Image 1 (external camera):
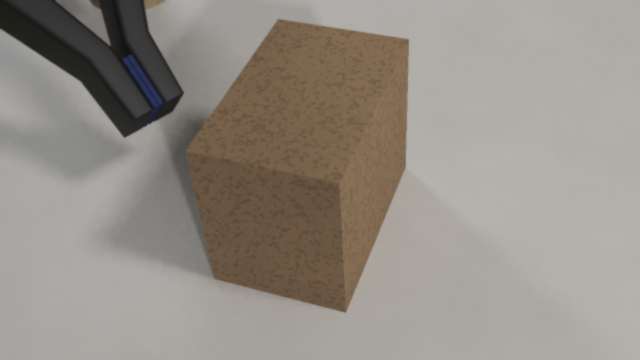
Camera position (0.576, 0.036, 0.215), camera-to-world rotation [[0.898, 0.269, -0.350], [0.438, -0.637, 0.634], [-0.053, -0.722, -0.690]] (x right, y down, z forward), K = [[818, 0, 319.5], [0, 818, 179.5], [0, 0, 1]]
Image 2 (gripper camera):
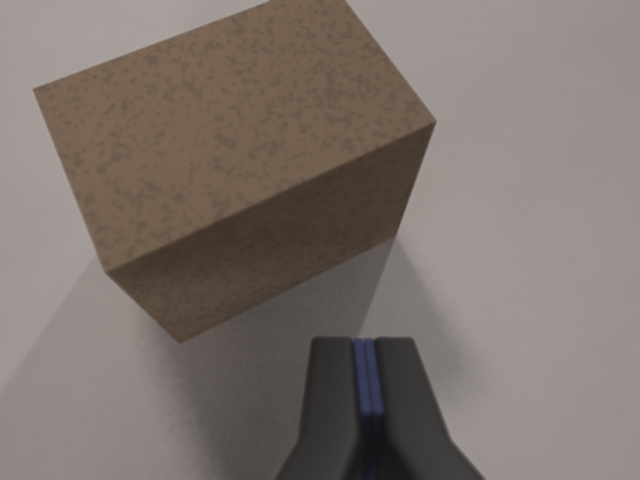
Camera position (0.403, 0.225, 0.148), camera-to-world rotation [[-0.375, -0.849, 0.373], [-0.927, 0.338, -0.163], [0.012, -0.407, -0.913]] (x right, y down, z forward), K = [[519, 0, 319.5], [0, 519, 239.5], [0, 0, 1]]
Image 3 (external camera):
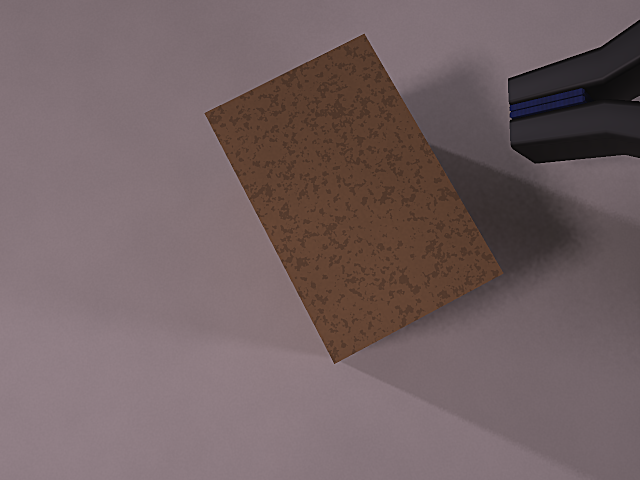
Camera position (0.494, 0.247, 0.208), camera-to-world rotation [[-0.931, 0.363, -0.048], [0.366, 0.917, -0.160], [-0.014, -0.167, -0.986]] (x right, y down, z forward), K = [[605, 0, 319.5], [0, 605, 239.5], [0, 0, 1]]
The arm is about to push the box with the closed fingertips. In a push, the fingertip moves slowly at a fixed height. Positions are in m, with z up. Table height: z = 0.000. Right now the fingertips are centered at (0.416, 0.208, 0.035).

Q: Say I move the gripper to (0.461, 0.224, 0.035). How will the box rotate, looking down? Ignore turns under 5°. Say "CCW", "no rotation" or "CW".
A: CW

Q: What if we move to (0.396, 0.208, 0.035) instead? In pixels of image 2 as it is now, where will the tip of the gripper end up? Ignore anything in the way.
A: (402, 472)
